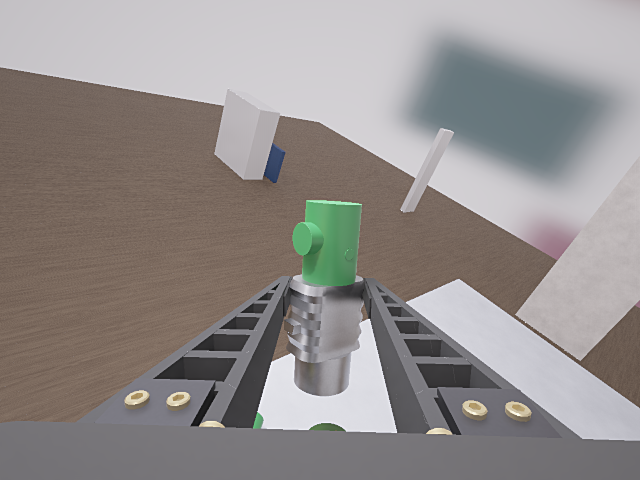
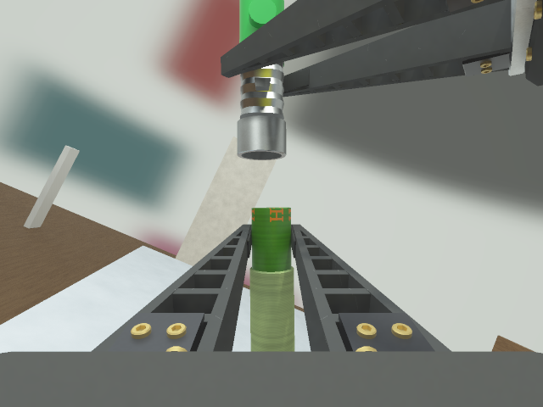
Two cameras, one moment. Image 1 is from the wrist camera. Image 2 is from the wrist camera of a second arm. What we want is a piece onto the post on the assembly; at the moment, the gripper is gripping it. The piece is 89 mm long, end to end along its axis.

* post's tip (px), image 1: (327, 437)
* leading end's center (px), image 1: (321, 380)
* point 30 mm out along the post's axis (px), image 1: (328, 384)
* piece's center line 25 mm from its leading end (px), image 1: (324, 333)
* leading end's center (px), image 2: (261, 155)
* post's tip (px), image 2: (271, 207)
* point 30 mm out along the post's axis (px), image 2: (270, 155)
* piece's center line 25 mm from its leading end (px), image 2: (261, 112)
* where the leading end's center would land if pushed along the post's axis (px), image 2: (262, 207)
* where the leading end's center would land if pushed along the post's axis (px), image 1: (320, 432)

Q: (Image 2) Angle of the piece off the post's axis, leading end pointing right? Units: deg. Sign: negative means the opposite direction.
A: -0.7

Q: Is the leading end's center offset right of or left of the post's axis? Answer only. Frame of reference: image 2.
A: left

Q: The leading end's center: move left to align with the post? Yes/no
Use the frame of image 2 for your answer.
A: no

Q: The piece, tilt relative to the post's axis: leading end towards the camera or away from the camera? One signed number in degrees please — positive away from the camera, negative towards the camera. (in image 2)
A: -3.1

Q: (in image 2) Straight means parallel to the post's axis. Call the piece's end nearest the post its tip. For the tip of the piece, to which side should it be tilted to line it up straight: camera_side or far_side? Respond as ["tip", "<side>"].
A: ["tip", "far_side"]

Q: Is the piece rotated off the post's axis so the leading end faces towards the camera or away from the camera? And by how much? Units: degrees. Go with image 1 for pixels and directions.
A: 1.3° towards
